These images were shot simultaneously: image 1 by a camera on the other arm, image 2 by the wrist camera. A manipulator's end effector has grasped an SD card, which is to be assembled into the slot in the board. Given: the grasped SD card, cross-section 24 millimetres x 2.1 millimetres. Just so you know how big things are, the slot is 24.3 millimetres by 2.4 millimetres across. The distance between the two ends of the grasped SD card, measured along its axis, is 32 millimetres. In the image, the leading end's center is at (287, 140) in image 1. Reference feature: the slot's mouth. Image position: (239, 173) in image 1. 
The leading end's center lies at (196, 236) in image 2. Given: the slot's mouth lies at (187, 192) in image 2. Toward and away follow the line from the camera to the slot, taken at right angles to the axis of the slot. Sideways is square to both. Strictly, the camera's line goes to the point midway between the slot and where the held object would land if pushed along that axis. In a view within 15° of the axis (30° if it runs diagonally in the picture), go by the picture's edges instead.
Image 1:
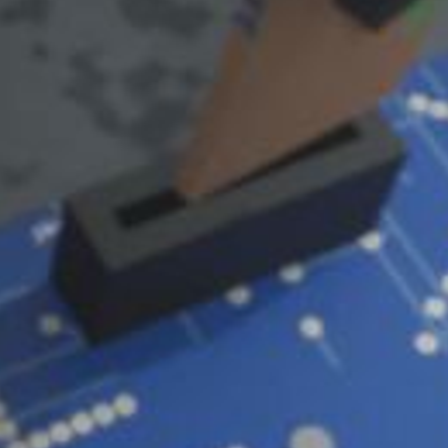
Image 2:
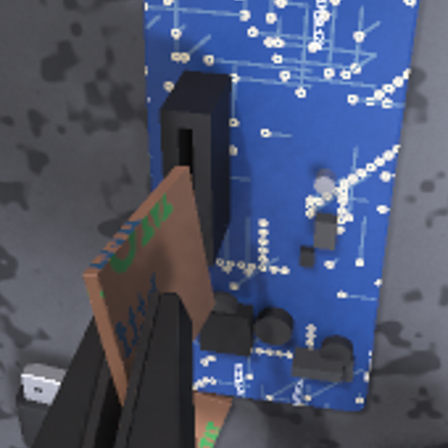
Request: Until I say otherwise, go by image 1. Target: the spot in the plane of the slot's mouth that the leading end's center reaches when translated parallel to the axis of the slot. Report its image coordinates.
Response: (261, 212)
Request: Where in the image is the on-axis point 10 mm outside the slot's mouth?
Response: (261, 105)
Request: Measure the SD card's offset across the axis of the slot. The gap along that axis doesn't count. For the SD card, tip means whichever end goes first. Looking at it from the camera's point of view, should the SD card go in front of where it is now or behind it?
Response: behind
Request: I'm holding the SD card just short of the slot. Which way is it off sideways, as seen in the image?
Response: Right.
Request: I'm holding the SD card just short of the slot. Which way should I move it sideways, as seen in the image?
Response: Left.
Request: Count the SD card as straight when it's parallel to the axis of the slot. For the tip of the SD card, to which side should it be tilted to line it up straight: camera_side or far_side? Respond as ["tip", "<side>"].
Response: ["tip", "far_side"]
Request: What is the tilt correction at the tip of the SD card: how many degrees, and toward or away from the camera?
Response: 10° away from the camera
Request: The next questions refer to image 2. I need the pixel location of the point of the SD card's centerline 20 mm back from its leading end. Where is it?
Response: (147, 306)
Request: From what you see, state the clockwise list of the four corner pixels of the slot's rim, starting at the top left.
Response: (177, 127), (192, 129), (196, 251), (183, 249)
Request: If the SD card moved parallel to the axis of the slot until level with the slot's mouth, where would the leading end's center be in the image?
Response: (212, 196)
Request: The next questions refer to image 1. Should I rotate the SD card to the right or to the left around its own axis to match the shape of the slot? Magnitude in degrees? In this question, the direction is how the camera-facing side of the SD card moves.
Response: 11° left
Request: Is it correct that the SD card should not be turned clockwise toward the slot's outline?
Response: No
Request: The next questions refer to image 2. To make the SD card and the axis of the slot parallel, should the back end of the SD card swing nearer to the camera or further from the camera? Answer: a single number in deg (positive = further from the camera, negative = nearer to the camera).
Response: 6
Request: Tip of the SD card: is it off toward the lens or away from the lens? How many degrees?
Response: Away from the lens, 6°
